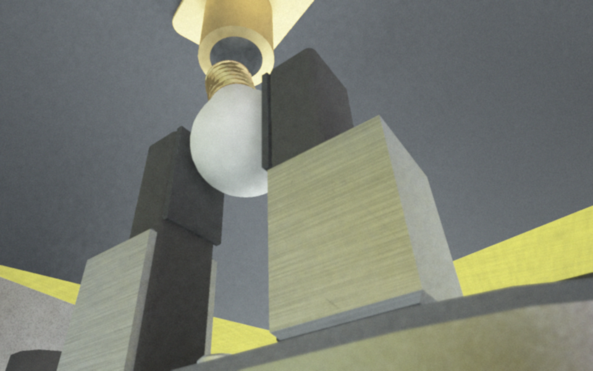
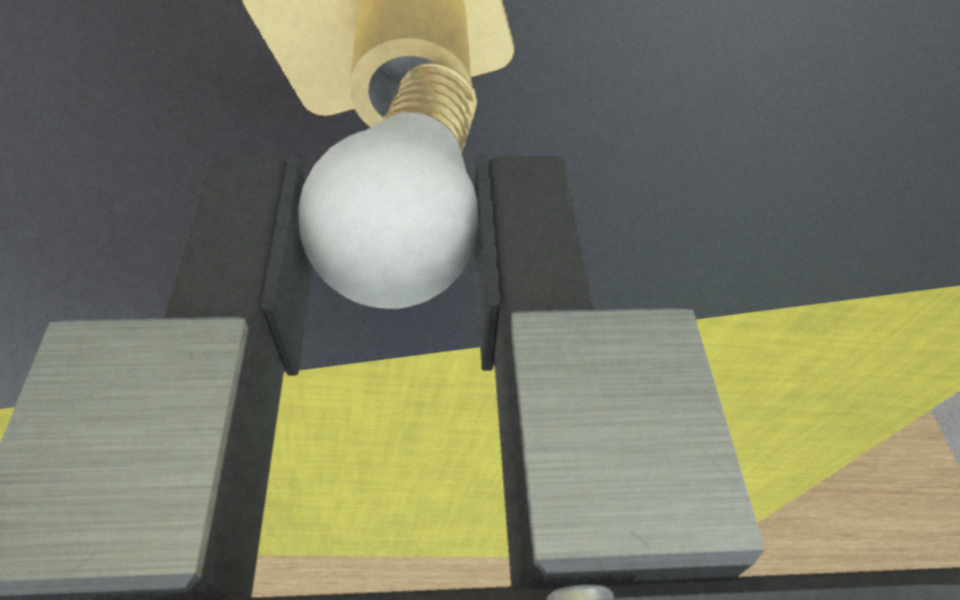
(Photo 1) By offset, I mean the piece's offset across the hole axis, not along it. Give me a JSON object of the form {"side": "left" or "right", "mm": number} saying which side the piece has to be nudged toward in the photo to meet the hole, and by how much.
{"side": "right", "mm": 2.0}
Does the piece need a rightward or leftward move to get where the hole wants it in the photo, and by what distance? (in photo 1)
Rightward, 2.0 mm
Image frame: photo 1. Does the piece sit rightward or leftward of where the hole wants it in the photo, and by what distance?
Leftward, 2.0 mm
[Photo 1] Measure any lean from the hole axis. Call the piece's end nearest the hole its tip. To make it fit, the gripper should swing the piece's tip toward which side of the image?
Right
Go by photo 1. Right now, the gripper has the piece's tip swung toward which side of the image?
Left
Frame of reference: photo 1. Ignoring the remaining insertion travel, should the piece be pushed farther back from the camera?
No.
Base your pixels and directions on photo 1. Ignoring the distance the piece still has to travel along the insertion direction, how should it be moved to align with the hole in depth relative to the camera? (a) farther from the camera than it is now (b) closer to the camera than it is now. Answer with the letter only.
b
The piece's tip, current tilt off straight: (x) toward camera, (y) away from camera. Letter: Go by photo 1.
y
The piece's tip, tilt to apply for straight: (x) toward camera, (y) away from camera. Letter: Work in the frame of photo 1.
x
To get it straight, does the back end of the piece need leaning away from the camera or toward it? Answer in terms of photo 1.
Away from the camera
